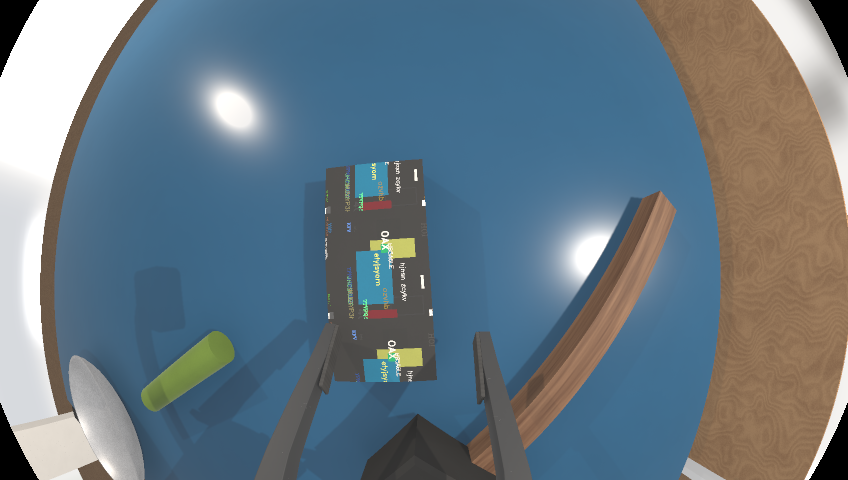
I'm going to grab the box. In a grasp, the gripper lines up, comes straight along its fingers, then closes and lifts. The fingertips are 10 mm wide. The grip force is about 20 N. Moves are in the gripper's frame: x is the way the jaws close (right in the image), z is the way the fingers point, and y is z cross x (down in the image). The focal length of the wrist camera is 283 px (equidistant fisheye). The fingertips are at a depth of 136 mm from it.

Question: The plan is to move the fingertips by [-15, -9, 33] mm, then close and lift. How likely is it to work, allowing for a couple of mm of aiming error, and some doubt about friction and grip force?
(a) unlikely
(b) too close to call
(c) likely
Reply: c

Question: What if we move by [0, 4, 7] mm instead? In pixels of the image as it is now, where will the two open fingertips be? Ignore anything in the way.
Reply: [345, 324] and [472, 331]

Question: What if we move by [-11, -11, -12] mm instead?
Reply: [310, 334] and [455, 345]
